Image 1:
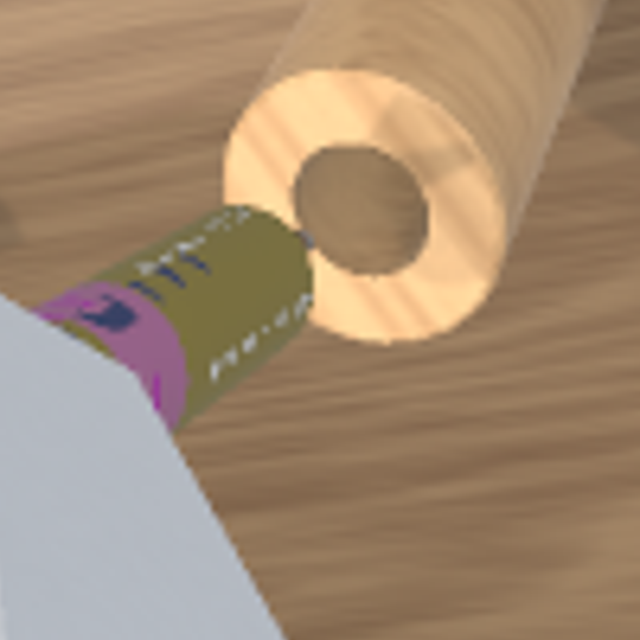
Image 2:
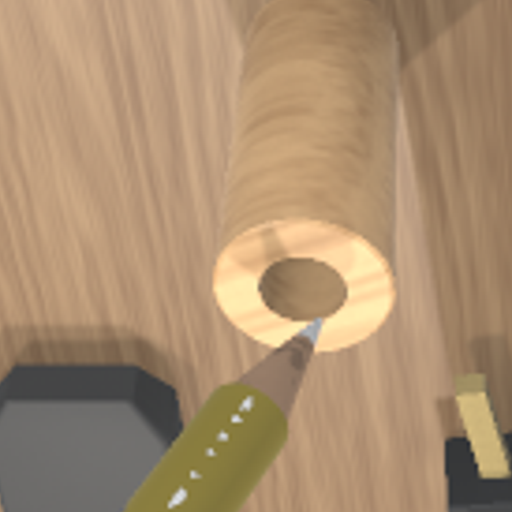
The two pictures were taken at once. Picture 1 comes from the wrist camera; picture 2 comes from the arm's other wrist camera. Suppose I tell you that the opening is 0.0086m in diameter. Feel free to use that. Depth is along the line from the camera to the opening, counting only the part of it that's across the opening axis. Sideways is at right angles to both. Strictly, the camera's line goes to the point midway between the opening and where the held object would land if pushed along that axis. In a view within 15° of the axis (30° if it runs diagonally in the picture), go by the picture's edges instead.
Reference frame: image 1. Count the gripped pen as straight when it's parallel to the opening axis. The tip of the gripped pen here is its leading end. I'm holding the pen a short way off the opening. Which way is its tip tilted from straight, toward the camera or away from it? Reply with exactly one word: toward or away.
away
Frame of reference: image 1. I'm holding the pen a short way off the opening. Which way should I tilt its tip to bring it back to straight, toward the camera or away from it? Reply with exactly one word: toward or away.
toward
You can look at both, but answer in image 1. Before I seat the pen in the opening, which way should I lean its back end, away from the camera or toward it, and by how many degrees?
Away from the camera, by 20 degrees.
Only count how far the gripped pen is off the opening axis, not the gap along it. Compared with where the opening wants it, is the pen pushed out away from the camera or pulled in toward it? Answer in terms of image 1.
Pushed out
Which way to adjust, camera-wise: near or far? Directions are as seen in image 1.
Near.
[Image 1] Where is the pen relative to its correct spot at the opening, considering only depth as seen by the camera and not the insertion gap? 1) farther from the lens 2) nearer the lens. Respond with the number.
1
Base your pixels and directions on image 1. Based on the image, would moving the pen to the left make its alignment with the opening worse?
Yes
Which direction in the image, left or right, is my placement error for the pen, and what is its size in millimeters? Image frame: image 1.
Left, 2 mm
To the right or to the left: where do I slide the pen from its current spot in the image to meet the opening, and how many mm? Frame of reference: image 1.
To the right, 2 mm
